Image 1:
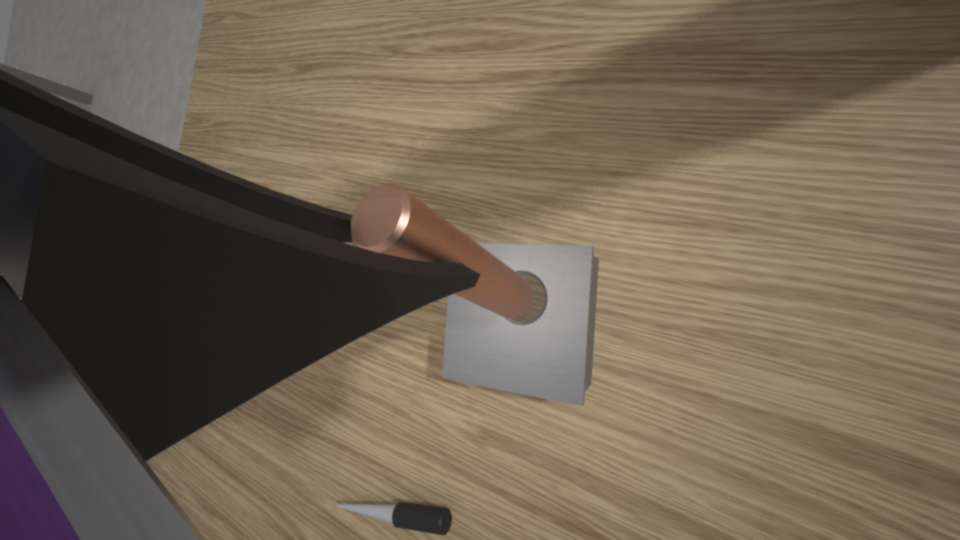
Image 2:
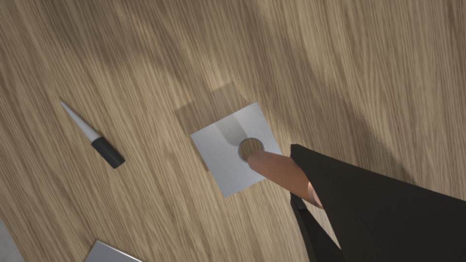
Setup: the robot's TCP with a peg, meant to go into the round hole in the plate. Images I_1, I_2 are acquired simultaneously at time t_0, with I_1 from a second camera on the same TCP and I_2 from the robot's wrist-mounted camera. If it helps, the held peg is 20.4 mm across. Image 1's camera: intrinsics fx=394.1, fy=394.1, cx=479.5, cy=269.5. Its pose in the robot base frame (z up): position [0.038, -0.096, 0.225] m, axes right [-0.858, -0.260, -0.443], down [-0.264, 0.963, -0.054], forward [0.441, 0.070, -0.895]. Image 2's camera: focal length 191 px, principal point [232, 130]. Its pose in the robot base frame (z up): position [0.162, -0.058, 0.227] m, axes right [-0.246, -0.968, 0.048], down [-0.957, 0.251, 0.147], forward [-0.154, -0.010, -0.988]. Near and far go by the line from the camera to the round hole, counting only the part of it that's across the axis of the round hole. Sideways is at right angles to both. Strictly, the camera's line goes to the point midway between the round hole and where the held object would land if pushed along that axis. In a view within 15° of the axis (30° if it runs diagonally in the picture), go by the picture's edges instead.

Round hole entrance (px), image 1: [521, 297]
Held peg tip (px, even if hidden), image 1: [512, 296]
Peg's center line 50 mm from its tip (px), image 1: [458, 264]
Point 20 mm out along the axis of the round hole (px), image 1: [506, 298]
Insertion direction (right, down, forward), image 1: [0.44, 0.05, 0.89]
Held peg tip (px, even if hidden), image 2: [257, 160]
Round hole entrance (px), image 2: [251, 150]
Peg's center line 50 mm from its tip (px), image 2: [283, 170]
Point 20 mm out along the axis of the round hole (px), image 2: [254, 156]
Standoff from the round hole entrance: 2.31 cm
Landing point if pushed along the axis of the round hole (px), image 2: [253, 153]
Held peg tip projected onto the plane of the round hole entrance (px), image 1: [529, 296]
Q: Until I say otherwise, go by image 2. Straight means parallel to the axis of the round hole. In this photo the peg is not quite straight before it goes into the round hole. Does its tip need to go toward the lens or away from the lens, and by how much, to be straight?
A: Toward the lens, 2.1°
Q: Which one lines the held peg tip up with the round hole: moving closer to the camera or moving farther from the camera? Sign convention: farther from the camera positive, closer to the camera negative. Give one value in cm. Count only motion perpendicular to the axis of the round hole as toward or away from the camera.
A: -0.44
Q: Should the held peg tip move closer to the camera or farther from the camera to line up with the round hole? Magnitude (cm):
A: Closer, 0.44 cm
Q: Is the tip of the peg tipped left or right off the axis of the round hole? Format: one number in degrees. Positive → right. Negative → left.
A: -13.7
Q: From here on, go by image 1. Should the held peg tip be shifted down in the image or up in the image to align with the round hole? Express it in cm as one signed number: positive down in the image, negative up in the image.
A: +0.05
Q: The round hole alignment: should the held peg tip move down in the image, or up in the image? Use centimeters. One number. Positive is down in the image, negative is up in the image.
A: +0.05
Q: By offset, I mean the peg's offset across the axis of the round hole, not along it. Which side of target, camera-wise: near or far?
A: Near.
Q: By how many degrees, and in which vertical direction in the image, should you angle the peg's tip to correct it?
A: 13.7° up
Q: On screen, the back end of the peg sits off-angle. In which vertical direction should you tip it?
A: Down
